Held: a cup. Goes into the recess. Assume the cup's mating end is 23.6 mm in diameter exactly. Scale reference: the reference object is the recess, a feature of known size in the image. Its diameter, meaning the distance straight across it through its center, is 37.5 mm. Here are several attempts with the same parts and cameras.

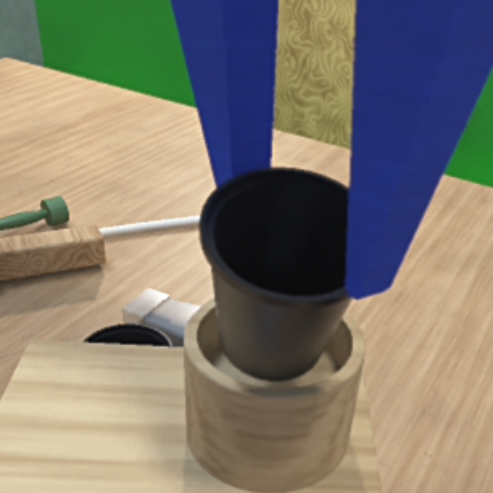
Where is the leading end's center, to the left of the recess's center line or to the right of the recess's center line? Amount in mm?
0.8 mm left
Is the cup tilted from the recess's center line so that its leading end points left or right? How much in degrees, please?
4 degrees left
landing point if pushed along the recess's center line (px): (270, 357)
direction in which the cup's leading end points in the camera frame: [-0.14, 0.59, 0.80]

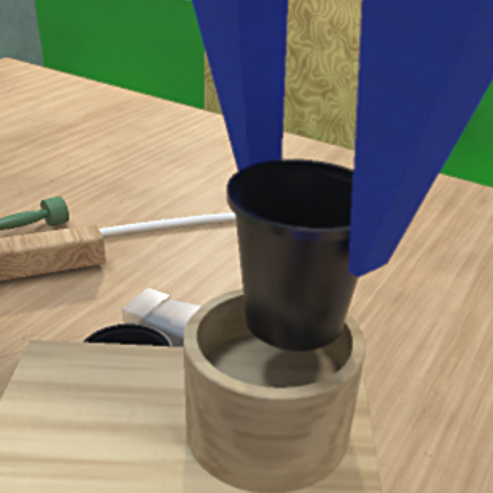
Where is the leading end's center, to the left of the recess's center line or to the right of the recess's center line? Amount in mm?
4.2 mm right
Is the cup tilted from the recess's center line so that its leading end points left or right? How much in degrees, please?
0 degrees
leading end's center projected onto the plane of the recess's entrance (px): (293, 327)
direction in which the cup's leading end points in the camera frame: [-0.08, 0.79, 0.61]

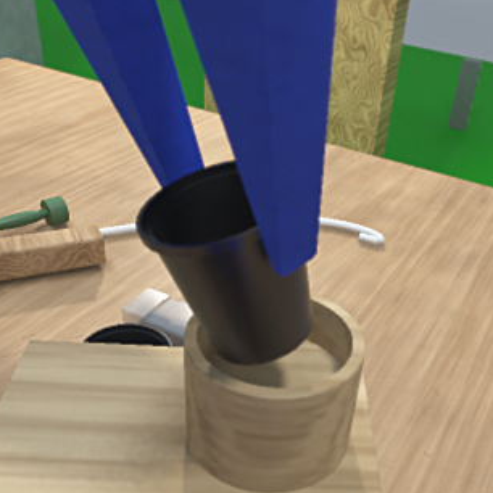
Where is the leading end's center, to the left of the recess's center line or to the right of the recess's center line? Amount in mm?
3.1 mm left
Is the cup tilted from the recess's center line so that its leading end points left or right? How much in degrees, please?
17 degrees right
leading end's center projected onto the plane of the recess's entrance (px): (261, 348)
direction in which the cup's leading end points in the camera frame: [0.22, 0.75, 0.62]

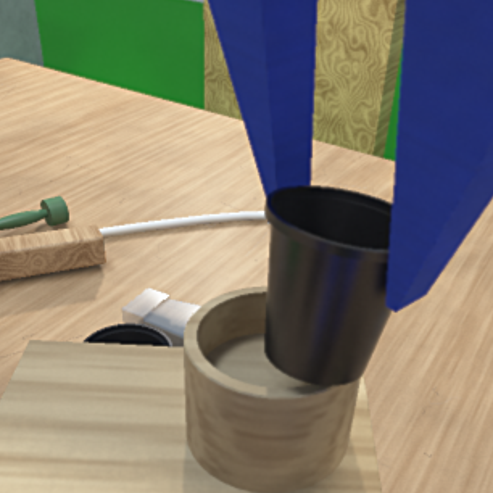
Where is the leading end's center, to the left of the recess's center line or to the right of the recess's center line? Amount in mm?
9.7 mm right
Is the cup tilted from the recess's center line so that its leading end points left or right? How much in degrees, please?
6 degrees left
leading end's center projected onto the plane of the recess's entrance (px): (314, 362)
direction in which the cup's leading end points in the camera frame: [-0.19, 0.84, 0.50]

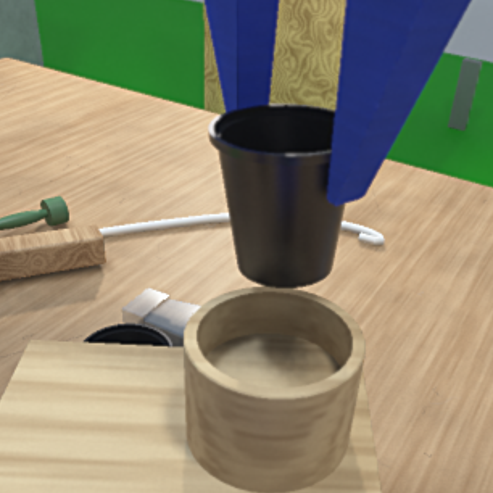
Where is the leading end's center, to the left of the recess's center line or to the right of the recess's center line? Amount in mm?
1.0 mm right
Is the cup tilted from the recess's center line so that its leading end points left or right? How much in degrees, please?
3 degrees right
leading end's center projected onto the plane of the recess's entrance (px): (282, 299)
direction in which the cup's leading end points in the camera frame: [-0.02, 0.81, 0.59]
